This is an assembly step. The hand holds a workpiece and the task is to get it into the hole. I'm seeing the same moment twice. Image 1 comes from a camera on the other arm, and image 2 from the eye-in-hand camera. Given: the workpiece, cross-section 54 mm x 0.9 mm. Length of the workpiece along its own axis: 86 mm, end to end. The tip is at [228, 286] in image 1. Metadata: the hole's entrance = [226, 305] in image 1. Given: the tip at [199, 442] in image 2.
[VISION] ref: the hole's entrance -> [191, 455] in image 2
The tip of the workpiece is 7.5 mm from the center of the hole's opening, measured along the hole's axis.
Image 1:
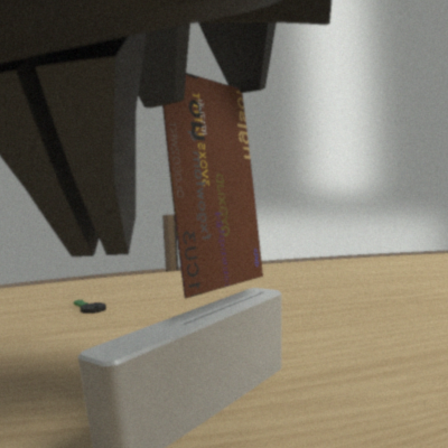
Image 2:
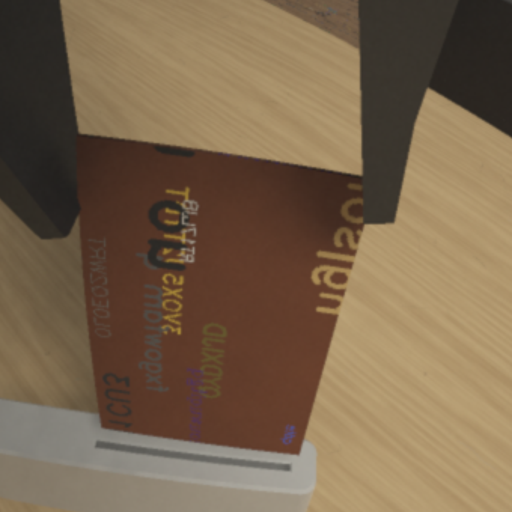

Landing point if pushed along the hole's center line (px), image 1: [228, 304]
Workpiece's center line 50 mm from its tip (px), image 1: [214, 162]
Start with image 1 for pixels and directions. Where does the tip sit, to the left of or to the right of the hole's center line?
Right
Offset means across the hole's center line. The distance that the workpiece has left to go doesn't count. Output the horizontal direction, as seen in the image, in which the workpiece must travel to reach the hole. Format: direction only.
left
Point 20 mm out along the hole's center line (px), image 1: [224, 256]
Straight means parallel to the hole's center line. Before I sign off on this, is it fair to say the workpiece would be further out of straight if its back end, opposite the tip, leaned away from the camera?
Yes
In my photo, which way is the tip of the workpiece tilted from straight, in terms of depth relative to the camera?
Toward the camera
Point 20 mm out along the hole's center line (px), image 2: [189, 419]
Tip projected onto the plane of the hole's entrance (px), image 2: [200, 454]
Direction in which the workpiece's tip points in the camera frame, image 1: [0.11, 0.98, 0.18]
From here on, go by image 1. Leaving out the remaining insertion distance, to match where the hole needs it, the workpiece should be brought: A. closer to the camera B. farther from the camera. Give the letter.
A
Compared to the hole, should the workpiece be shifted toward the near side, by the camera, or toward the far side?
Toward the near side, 2 mm.
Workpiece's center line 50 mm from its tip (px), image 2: [208, 305]
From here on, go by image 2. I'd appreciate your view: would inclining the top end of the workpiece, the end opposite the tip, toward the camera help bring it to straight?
Yes
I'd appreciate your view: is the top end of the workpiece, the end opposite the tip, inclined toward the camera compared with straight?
No
